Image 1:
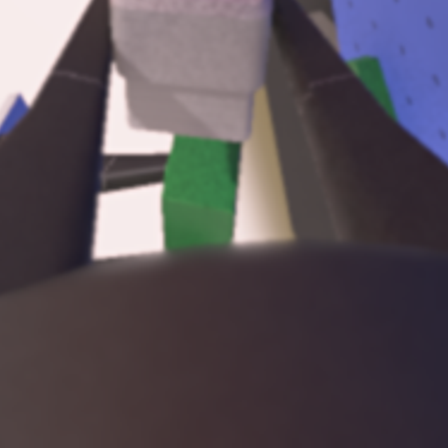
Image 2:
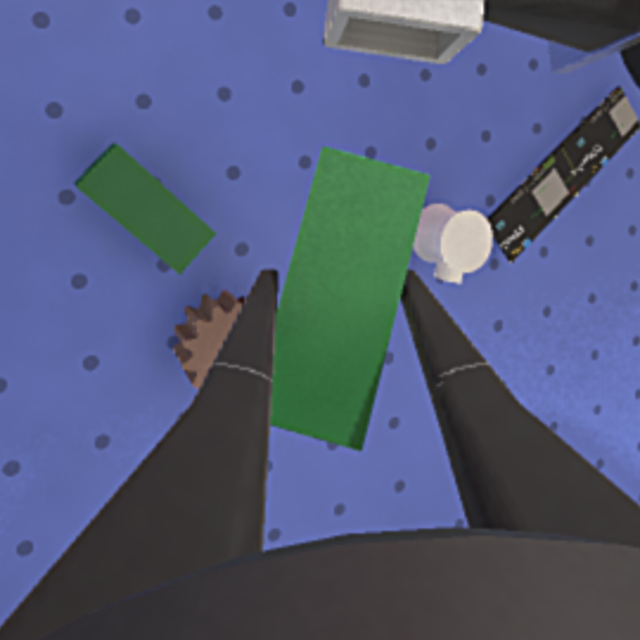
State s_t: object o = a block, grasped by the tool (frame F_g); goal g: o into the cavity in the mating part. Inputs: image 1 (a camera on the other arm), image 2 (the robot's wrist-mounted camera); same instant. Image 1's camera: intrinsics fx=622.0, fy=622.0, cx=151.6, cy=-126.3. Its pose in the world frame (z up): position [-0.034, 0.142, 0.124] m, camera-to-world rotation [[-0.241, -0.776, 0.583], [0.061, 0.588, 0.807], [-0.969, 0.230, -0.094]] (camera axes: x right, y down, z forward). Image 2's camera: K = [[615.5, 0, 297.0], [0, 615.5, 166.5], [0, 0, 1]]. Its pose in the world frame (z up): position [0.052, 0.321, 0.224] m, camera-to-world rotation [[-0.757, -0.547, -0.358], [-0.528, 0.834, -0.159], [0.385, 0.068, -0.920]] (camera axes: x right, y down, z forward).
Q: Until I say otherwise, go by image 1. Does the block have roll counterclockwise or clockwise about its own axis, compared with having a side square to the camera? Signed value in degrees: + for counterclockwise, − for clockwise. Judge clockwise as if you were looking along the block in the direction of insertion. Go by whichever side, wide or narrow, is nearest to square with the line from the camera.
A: 8

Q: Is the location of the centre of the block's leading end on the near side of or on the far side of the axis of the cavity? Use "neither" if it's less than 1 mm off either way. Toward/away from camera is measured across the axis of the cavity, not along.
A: Far side

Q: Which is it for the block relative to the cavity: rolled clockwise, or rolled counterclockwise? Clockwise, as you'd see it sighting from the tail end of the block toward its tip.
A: Counterclockwise

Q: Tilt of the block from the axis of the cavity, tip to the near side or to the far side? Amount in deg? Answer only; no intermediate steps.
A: Near side, 8°

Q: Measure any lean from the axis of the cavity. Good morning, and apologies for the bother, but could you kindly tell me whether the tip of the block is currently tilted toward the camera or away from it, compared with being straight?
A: Toward

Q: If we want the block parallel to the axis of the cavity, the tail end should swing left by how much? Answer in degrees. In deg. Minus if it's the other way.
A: 1
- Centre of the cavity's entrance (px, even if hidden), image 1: (193, 76)
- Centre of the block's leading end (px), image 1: (204, 156)
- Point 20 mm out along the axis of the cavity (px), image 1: (192, 142)
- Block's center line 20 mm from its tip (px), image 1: (203, 199)
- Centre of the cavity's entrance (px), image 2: (396, 39)
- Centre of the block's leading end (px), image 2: (371, 165)
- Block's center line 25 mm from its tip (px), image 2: (340, 284)
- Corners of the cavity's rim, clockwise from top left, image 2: (349, 17), (462, 34), (436, 59), (337, 44)
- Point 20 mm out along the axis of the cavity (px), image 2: (385, 133)
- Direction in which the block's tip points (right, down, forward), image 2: [0.27, -0.95, 0.13]
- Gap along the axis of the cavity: 26.5 mm
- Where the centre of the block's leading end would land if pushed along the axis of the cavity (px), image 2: (385, 42)
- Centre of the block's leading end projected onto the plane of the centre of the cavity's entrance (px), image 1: (207, 71)
